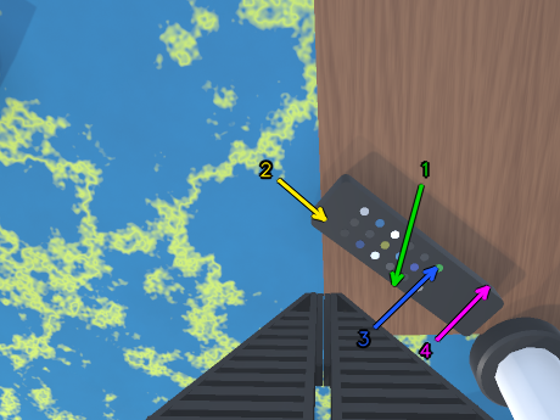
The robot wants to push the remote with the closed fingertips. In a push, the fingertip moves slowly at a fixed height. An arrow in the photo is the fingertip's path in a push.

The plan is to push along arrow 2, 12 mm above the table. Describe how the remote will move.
It slides along with almost no turn.
